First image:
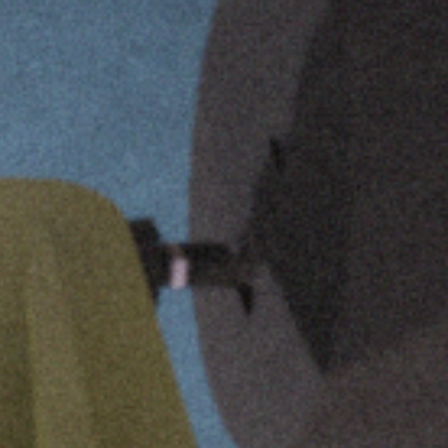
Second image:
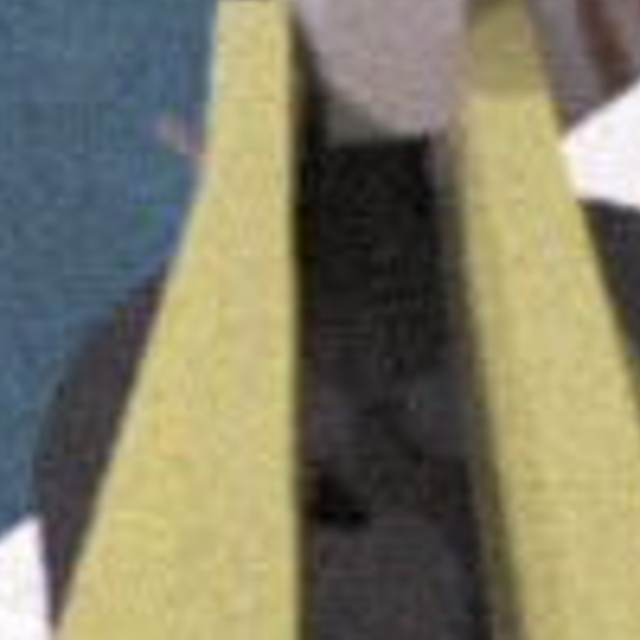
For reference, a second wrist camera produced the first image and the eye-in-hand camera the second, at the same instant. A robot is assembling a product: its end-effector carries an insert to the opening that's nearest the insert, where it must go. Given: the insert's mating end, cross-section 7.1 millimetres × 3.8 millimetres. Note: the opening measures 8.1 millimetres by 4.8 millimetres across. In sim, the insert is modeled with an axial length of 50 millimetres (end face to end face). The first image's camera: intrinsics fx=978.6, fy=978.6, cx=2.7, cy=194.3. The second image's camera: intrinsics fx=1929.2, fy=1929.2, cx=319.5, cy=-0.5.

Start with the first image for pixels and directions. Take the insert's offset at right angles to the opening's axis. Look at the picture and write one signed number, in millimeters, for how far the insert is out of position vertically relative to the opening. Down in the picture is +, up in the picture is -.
-3.5 mm
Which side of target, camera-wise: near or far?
Far.
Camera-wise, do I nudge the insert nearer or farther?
nearer
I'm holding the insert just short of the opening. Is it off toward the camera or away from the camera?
It's off away from the camera.
